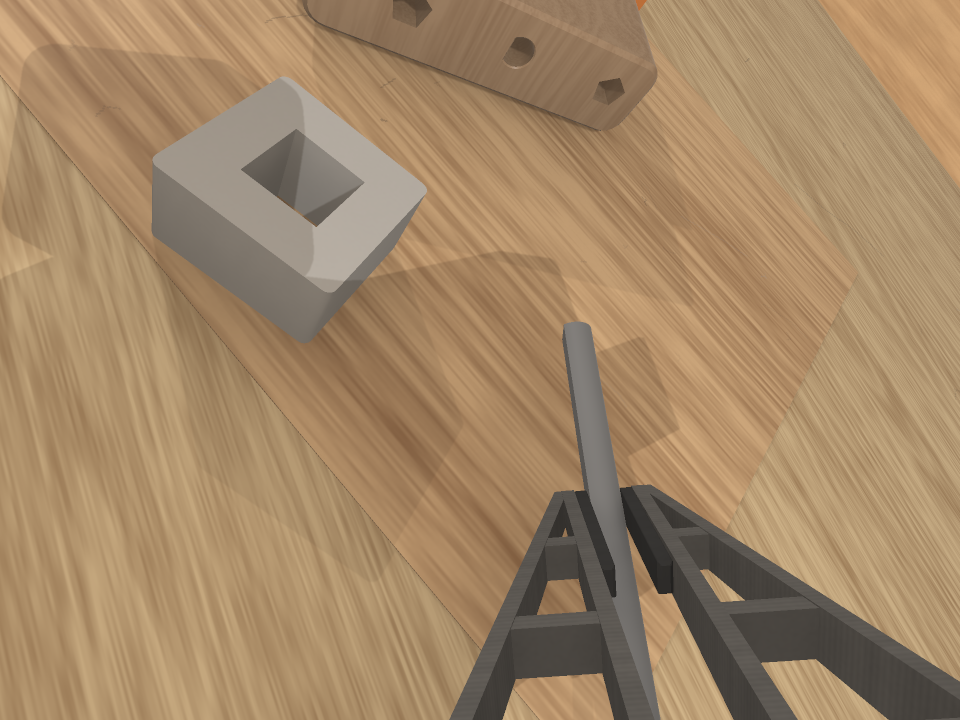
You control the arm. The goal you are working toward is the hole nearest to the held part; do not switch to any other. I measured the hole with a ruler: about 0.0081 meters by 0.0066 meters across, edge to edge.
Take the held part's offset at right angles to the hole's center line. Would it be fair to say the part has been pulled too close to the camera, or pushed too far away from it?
pushed
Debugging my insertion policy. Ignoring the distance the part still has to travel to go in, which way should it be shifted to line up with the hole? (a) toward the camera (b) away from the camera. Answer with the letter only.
a
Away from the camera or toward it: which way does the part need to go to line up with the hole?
toward
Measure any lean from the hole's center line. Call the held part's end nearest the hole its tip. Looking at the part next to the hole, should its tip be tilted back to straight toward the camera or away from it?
Its tip should be tilted back toward the camera.
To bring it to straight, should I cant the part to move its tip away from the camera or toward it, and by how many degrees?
Tip toward the camera, 3°
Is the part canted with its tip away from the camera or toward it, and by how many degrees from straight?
Tip away from the camera, 3°
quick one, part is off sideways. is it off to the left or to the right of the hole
to the right
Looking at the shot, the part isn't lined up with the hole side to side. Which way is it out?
Right
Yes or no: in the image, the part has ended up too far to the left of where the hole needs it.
No
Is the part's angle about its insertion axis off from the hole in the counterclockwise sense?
Yes.
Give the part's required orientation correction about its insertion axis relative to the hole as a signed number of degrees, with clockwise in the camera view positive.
31°
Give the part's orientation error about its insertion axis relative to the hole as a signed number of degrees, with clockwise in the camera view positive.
-31°
